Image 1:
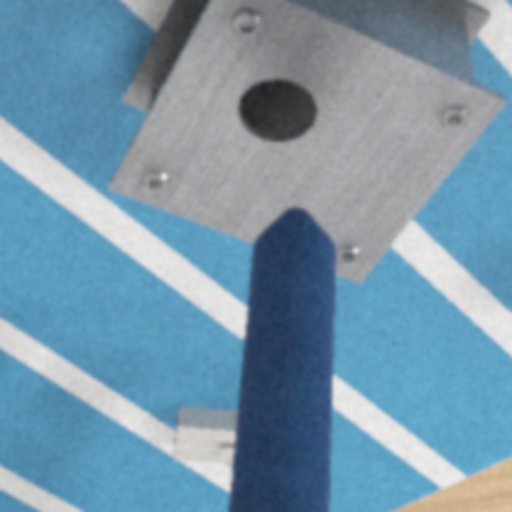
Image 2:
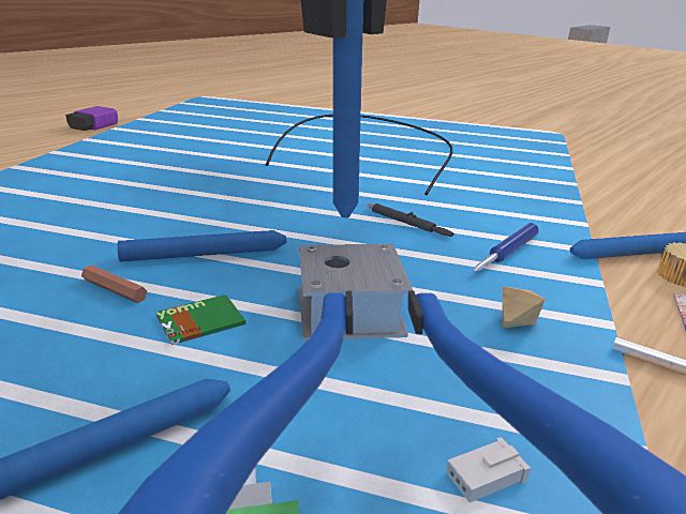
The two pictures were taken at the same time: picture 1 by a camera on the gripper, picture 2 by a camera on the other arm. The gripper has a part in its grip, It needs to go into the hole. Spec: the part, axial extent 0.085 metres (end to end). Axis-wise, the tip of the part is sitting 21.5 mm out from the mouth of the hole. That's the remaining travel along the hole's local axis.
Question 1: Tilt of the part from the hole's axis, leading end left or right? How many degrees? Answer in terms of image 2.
right, 1.5°
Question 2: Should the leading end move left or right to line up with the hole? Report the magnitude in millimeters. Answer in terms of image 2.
left, 2.8 mm
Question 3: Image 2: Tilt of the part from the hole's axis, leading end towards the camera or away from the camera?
away
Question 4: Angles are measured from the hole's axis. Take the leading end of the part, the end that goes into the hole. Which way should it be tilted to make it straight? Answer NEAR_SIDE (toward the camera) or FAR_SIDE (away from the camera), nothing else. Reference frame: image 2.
NEAR_SIDE
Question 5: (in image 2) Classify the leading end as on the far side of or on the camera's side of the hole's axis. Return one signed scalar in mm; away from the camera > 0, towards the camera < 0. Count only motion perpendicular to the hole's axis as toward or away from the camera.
0.9
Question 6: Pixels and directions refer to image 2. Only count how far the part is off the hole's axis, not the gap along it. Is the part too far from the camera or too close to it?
Too far from the camera, by 0.9 mm.
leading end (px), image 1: (296, 217)
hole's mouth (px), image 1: (277, 111)
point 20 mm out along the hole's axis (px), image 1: (275, 205)
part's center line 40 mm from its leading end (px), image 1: (281, 466)
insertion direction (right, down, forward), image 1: [-0.03, -0.73, 0.68]
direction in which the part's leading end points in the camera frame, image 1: [0.01, -0.74, 0.68]
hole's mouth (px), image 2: (337, 261)
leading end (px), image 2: (345, 216)
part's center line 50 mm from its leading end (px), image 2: (346, 95)
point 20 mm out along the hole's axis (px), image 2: (338, 220)
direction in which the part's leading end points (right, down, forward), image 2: [-0.01, 0.87, 0.48]
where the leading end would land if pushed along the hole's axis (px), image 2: (343, 261)
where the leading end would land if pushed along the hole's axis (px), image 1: (297, 116)
